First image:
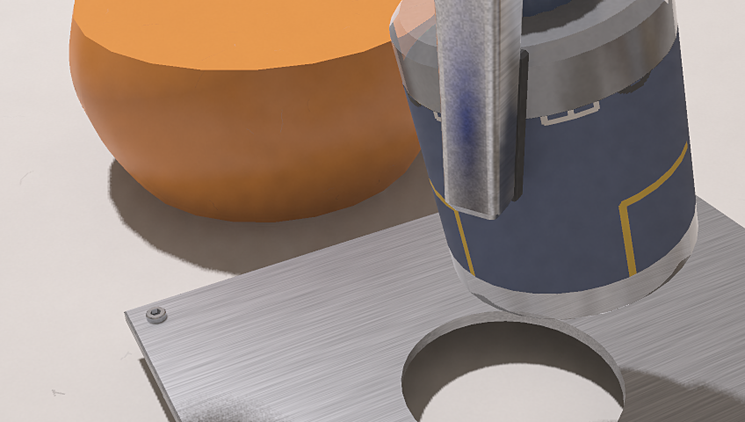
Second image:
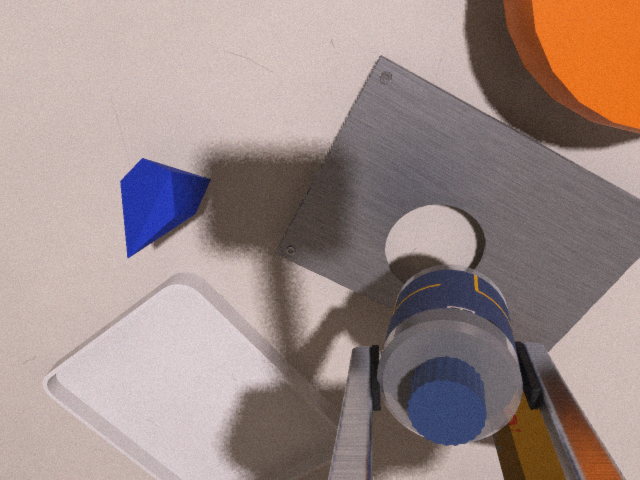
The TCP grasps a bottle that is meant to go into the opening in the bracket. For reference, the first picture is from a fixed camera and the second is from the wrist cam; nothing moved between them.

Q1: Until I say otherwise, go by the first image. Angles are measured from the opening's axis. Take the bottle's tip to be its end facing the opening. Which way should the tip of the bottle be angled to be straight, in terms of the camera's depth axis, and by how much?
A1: Toward the camera, 5°

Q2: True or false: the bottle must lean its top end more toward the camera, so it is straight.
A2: False

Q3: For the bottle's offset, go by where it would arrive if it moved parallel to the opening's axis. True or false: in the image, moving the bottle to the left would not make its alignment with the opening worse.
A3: True

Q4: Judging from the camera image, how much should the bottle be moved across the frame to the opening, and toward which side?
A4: 9.1 mm toward the left

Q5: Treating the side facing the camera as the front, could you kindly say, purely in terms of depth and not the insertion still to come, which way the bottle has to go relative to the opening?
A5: Toward the back

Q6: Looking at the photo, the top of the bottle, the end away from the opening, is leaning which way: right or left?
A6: left

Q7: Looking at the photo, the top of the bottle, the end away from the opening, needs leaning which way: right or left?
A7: right
